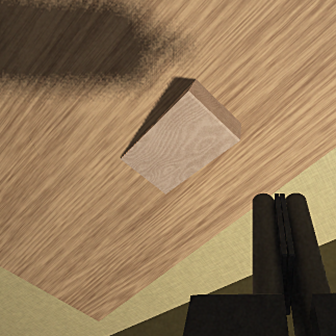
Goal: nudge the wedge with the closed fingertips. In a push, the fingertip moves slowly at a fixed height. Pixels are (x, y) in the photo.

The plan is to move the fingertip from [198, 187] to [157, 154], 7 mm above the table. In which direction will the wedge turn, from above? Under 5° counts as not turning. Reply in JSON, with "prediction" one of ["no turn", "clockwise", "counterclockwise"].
{"prediction": "clockwise"}

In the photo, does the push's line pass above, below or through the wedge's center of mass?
Below it

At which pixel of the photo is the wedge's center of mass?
[188, 135]

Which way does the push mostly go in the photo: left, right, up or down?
left
